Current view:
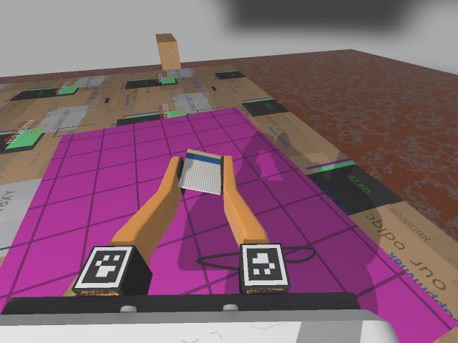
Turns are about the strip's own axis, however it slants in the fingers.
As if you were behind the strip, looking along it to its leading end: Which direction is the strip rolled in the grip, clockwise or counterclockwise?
Clockwise
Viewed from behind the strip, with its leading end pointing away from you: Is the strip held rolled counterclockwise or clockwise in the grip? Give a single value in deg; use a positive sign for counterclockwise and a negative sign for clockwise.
-15
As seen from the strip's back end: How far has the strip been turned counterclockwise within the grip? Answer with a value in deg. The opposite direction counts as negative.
-15
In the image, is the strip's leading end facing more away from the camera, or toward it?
Away
